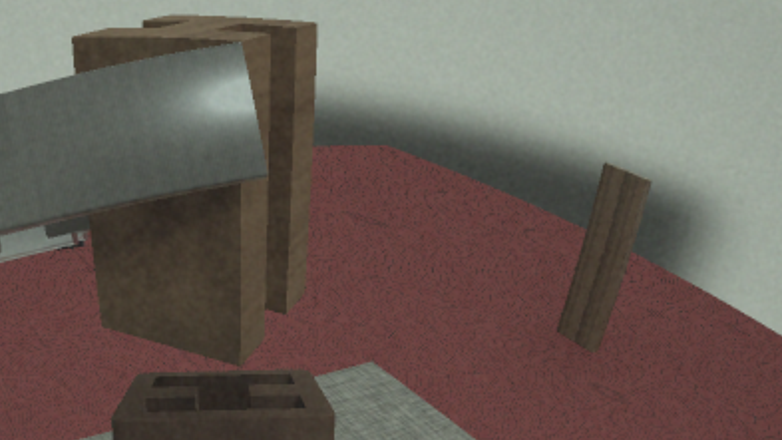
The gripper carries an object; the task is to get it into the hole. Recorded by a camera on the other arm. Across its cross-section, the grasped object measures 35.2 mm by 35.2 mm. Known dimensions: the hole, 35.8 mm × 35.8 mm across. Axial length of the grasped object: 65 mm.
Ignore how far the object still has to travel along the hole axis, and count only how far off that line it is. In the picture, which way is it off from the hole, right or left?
left
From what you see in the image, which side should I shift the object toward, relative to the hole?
The right
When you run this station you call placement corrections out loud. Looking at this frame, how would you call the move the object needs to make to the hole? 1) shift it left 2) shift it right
2
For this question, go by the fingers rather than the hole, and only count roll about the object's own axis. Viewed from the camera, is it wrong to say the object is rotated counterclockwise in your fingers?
Yes
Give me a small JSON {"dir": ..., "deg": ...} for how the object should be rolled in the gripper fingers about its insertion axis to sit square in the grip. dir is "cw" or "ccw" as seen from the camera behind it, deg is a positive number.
{"dir": "ccw", "deg": 28}
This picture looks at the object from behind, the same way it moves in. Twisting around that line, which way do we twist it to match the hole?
Counterclockwise.
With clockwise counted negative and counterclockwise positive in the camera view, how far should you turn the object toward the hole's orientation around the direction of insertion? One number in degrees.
+28°
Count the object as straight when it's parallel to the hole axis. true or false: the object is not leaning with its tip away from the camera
false
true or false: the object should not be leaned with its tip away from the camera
true
